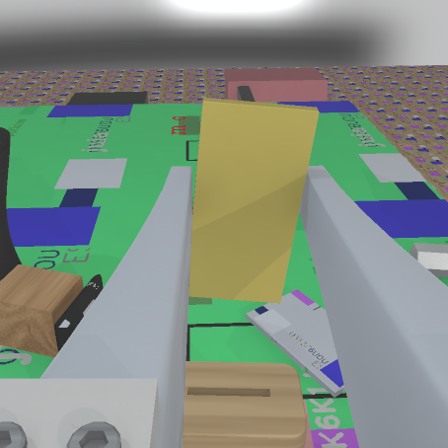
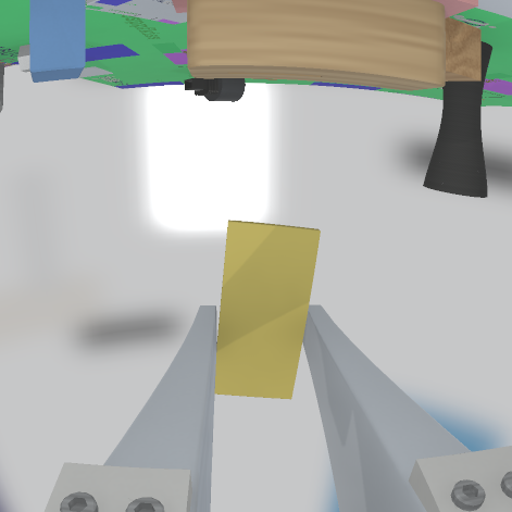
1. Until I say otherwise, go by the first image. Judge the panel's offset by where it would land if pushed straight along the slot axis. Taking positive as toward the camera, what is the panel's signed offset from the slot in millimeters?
+6.6 mm
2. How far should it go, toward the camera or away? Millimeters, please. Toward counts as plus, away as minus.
-6.6 mm
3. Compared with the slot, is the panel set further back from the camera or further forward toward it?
Further forward
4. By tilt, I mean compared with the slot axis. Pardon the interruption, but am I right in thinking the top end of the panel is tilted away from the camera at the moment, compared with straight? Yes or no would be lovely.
No
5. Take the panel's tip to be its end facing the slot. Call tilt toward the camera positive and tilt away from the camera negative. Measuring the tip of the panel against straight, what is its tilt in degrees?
-2°
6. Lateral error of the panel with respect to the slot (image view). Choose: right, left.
Right
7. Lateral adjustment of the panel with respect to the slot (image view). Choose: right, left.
Left
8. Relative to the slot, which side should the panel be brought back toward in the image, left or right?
Left
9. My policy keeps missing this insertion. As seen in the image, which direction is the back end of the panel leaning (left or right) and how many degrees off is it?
Right, 6 degrees
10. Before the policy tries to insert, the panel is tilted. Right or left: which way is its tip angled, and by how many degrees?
Left, 6 degrees
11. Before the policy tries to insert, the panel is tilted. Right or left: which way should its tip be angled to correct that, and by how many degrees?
Right, 6 degrees
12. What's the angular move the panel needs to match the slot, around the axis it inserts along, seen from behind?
2 degrees clockwise
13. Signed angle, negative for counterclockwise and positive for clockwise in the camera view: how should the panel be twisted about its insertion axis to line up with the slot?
2°
